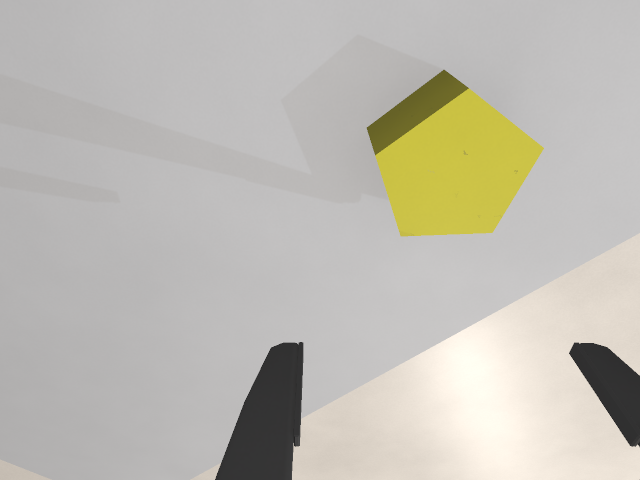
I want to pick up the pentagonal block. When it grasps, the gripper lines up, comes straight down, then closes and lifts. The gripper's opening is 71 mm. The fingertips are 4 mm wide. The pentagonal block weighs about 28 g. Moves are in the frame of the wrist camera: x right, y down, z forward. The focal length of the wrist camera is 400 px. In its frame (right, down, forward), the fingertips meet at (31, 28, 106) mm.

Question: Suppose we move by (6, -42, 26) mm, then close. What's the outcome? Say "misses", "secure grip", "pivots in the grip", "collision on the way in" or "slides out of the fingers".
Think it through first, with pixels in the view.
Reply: Open fingertips: (325, 197) and (540, 197)
Their height above the table: 8 mm
Way in: clear.
The fingers overlap it by 15 mm from their tips.
Width at the pads: 31 mm
Once gripped, the pads press on it about 20° from head-on.
Weight: about 28 g
Center of mass: (444, 160), 15 mm horizontally from the middle of where it's gripped
The pads can hold that.
Answer: secure grip

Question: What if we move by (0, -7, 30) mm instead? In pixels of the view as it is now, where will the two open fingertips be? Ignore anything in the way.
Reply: (307, 301) and (514, 301)

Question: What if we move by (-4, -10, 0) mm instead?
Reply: (287, 309) and (555, 309)

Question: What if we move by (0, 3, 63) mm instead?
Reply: (309, 314) and (477, 314)

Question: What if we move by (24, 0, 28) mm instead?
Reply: (378, 324) and (590, 325)

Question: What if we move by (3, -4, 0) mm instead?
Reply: (316, 332) and (583, 332)

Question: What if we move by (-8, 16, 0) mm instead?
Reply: (273, 406) and (541, 406)

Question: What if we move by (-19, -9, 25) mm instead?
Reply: (247, 300) and (464, 300)
